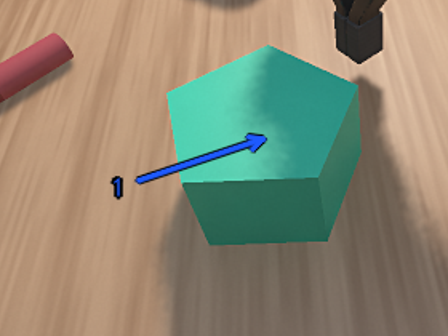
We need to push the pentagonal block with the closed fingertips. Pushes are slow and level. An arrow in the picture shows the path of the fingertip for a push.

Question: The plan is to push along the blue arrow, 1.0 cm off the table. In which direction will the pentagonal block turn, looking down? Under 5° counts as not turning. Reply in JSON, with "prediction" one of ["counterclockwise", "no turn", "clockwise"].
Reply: {"prediction": "clockwise"}

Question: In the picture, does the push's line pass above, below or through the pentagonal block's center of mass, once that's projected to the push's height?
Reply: Above it

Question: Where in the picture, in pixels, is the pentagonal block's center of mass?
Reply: [267, 147]

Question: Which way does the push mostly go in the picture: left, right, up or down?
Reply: right

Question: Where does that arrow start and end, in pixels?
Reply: From [138, 180] to [262, 139]
